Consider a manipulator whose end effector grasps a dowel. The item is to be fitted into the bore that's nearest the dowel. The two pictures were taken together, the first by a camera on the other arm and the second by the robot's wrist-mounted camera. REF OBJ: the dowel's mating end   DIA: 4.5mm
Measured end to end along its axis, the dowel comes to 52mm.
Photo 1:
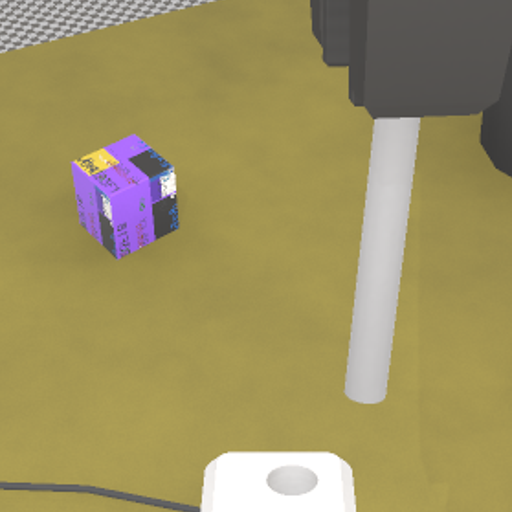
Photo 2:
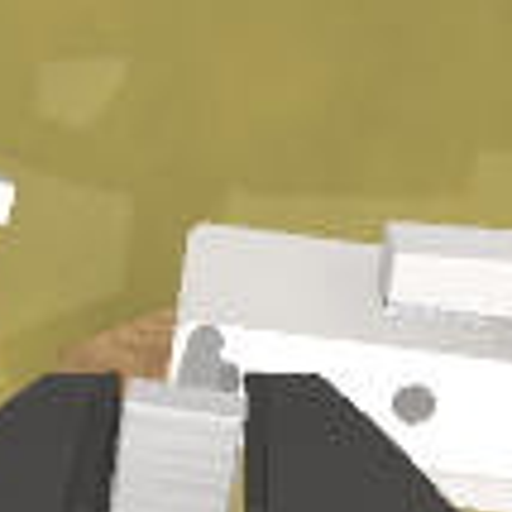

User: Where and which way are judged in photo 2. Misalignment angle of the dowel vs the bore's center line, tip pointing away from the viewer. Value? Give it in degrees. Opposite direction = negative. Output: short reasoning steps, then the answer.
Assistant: If it were straight, the dowel would be seen about 18° from end-on
It's seen about 13° from end-on
Its tail end leans 18 - 13 = 5° toward the viewer, so its tip points away from the viewer
Final answer: 5
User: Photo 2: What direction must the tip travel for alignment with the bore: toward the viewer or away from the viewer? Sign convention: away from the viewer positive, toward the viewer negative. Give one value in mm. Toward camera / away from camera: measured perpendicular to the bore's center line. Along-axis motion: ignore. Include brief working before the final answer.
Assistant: Photo 2: tip at [205, 341], bore at [221, 380]
Photo 1: tip at [365, 393], bore at [292, 480]
Let g be the gap along the axis, d the offset away from photo 2's camera, and s the offset to the right in photo 2
s ≈ -2.2 mm
In photo 2 it looks -4.6 mm out along the axis: 0.33 g + 0.94 d + 0.01 s = -4.6
In photo 1 it looks 9.1 mm out along the axis: 0.82 g - 0.05 d - 0.57 s = 9.1
Solving: g = 9.1 mm, d = -8.1 mm
Final answer: 8.1
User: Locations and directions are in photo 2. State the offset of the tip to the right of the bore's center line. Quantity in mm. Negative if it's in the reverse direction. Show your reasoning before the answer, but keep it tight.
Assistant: Tip at [205, 341], bore at [221, 380]
Gap along the axis ≈ 9.2 mm
Pushed straight in, it lands at [207, 319]
Its miss has a component of 17.3 px to the left
Scale that way ≈ 7.87 px/mm
Offset = 17.3 / 7.87 = 2.2 mm
Final answer: -2.2
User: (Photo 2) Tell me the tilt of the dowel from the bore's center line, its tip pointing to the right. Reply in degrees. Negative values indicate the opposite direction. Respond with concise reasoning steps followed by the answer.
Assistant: Tip at [205, 341]
50 mm back along its center line: [176, 463]
If it were straight, that would be at [192, 506]
The difference has a component of 18.4 px to the left
At about 10.76 px/mm, that's 18.4 / 10.76 = 1.7 mm
Its tail end leans asin(1.7 / 50) = 2° that way, so its tip points to the right
Final answer: 2
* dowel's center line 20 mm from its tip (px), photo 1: [385, 219]
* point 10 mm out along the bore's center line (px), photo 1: [292, 400]
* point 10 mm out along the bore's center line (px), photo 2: [219, 407]
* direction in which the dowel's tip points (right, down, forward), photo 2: [0.03, -0.18, 0.98]
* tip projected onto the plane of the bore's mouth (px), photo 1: [362, 465]
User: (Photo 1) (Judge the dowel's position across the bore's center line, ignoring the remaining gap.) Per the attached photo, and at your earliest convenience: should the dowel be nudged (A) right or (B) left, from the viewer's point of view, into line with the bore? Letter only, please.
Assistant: B
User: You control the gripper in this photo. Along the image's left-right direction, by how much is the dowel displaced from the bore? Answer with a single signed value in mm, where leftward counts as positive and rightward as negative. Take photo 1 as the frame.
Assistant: -7.7 mm
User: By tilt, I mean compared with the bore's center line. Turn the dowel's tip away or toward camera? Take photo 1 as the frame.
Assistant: away
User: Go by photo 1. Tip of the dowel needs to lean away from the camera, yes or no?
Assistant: Yes
